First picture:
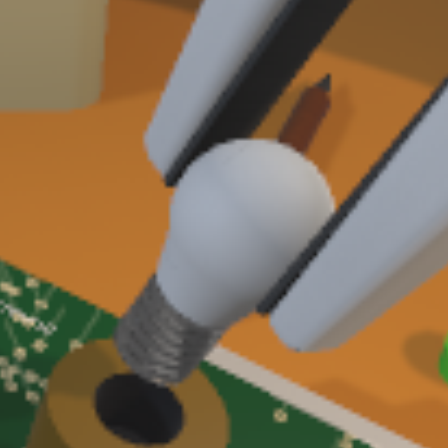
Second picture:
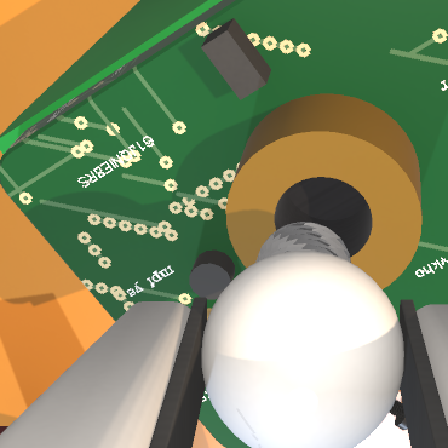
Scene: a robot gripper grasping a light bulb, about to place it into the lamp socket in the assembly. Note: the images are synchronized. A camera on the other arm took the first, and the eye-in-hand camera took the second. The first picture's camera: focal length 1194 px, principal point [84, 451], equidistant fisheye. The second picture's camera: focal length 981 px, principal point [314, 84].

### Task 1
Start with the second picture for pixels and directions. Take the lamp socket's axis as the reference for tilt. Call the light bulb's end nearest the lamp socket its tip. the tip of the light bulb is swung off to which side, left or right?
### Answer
left

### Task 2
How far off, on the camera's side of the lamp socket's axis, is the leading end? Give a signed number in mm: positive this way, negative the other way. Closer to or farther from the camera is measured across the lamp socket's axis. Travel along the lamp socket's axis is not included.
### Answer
-0.9

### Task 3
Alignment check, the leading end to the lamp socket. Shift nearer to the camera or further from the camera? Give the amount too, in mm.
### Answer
nearer, 0.9 mm

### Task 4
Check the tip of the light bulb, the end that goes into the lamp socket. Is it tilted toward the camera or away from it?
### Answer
Away from it

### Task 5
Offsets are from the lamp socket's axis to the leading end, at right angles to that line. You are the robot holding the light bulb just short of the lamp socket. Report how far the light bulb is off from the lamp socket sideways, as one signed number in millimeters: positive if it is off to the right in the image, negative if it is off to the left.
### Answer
-1.5 mm

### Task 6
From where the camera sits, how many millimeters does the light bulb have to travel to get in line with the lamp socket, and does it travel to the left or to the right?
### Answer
1.5 mm, to the right
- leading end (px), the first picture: [151, 352]
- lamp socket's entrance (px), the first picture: [139, 408]
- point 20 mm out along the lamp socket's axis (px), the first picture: [184, 309]
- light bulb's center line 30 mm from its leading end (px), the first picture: [276, 191]
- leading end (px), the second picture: [304, 265]
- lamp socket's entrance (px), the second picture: [323, 221]
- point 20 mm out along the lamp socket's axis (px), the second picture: [310, 306]
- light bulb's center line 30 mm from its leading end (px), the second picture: [302, 377]
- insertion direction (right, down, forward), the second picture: [0.08, -0.36, 0.93]
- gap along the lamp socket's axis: 10.2 mm
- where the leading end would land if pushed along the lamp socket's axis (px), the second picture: [311, 224]
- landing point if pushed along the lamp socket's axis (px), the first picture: [129, 401]

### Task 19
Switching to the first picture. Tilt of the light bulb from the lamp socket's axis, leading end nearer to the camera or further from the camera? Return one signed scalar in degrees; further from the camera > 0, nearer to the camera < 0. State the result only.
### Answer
-6

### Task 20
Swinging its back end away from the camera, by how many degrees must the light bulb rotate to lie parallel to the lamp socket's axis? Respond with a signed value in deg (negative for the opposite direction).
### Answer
-6
